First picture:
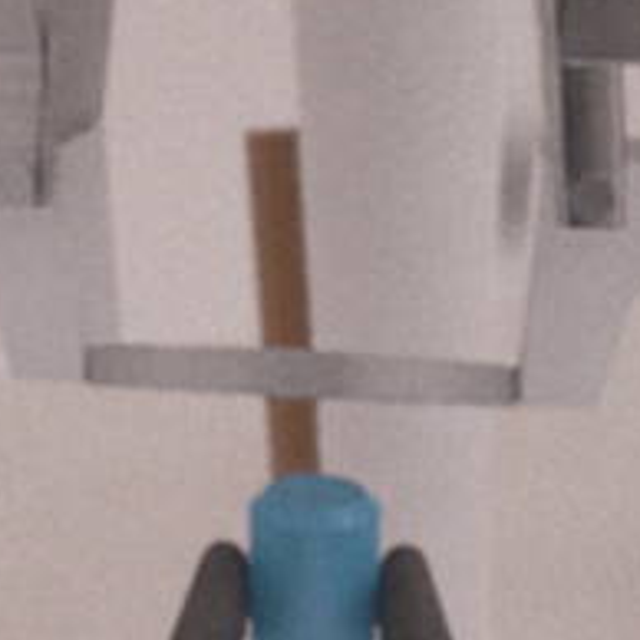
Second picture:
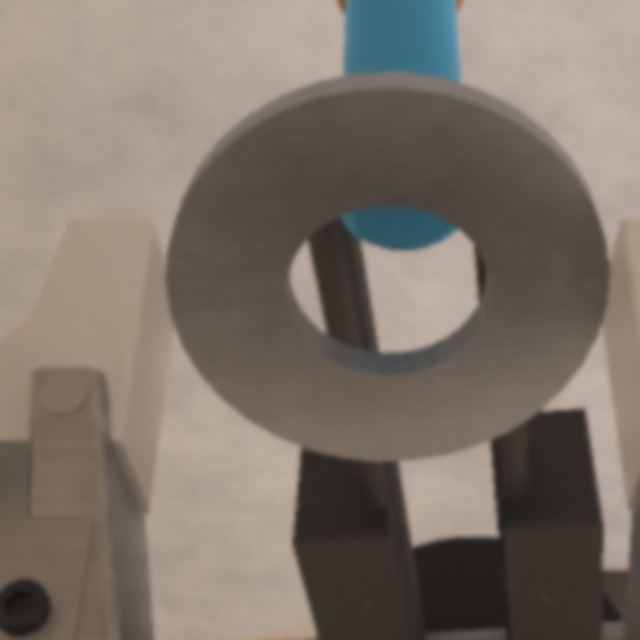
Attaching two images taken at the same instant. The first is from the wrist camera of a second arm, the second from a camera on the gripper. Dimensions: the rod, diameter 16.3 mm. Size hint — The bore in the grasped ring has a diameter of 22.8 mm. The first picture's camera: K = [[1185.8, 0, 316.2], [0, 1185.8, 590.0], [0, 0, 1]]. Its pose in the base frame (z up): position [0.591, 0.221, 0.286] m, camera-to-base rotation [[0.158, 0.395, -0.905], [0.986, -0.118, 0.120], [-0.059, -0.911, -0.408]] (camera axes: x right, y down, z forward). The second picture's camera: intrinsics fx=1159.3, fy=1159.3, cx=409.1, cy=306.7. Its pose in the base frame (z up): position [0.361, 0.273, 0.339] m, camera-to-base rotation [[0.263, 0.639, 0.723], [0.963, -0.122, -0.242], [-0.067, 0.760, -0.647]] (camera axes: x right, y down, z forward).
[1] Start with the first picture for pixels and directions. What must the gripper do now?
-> Tilt the grasped ring's back end 15.8° towards the camera, pivoting on its leading end. Then guide it straight on.

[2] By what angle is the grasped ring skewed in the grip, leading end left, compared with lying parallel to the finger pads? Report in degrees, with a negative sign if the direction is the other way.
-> -0.1
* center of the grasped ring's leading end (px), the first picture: [303, 397]
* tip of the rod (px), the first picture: [315, 490]
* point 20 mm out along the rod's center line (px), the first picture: [319, 324]
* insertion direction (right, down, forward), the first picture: [-0.02, 0.91, 0.42]
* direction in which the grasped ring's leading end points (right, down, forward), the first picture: [-0.05, 0.99, 0.16]
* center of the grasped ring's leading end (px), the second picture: [388, 273]
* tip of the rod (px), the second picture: [403, 217]
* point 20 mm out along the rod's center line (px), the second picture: [405, 344]
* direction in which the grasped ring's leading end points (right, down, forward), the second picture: [-0.02, -0.56, 0.83]
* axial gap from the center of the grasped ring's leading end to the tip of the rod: 10.9 mm
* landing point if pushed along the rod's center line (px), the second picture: [388, 206]
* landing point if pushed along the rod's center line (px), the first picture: [301, 484]

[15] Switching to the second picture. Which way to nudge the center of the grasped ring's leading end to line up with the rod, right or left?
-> right

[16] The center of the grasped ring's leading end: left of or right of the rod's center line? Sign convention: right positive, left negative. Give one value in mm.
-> -1.9
